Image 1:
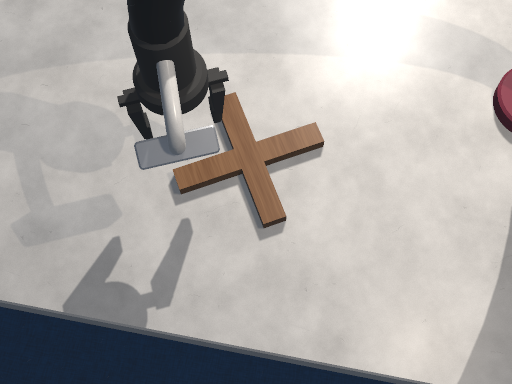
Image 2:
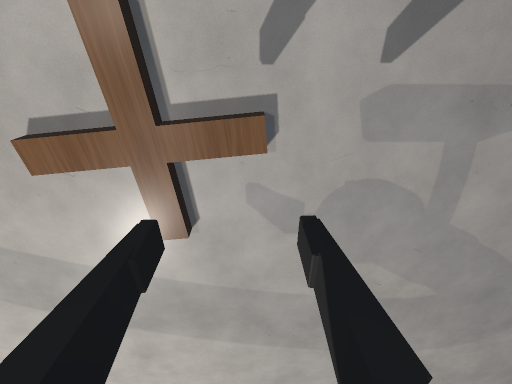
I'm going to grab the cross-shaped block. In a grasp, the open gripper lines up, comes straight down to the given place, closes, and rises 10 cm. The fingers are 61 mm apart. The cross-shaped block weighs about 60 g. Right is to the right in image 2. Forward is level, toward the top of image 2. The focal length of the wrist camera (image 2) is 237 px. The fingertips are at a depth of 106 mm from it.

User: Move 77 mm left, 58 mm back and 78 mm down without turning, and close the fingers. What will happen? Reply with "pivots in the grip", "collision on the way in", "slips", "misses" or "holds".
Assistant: collision on the way in
